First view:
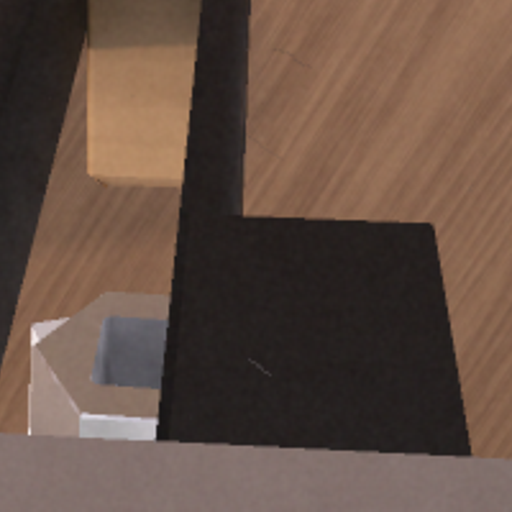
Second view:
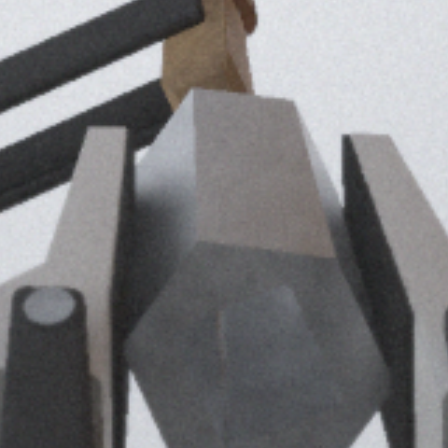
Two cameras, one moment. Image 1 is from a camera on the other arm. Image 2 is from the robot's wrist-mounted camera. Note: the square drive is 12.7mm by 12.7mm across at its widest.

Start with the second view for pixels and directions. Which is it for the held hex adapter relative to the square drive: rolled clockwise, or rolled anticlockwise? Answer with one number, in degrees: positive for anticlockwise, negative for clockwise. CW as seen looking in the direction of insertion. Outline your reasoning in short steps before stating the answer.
Across its leading end, its midline runs from (156, 212) to (315, 145)
Matched to the square drive, that would run from (156, 211) to (316, 146)
So it's rolled about 1° anticlockwise
So: +1

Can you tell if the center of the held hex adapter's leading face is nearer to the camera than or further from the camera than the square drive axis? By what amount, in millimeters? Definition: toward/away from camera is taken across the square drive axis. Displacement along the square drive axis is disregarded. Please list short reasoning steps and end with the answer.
The second view: leading end at (235, 179), square drive at (209, 105)
The first view: leading end at (155, 352), square drive at (153, 166)
Let g be the gap along the axis, d the offset away from the second view's camera, and s the offset to the right in the second view
s ≈ 3.0 mm
In the second view it looks 9.2 mm out along the axis: 0.43 g + 0.9 d - 0.02 s = 9.2
In the first view it looks 19.8 mm out along the axis: 0.89 g + 0.13 d - 0.43 s = 19.8
Solving: g = 23.9 mm, d = -1.1 mm
So: Nearer, 1.1 mm

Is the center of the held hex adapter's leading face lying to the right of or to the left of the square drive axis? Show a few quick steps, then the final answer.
Leading end at (235, 179), square drive at (209, 105)
Gap along the axis ≈ 23.9 mm
Pushed straight on, it lands at (227, 96)
Its miss has a component of 18.4 px to the right
Scale that way ≈ 6.12 px/mm
Offset = 18.4 / 6.12 = 3.0 mm
So: Right
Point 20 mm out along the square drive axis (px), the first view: (152, 337)
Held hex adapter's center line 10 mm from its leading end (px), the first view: (153, 433)
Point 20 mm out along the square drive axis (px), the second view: (213, 173)
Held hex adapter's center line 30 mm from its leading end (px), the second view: (254, 347)
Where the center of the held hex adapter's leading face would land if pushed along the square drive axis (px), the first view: (156, 152)
